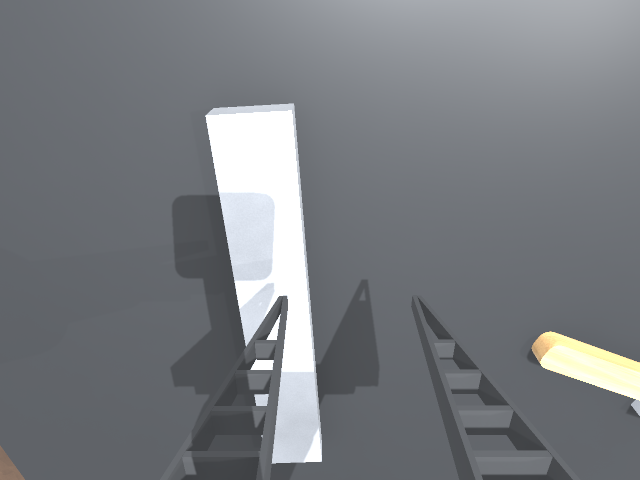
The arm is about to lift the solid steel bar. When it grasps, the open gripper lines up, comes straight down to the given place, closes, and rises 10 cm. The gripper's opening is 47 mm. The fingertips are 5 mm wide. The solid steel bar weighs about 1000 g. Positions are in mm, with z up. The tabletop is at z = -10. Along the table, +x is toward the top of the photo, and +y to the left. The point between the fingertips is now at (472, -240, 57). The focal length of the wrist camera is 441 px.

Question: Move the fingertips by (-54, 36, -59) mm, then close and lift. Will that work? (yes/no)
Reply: yes

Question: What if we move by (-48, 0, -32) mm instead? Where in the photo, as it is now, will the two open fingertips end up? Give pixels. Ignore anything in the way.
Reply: (295, 342) and (390, 342)

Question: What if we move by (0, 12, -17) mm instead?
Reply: (261, 277) and (375, 277)

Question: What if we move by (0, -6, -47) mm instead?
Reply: (306, 243) and (405, 243)
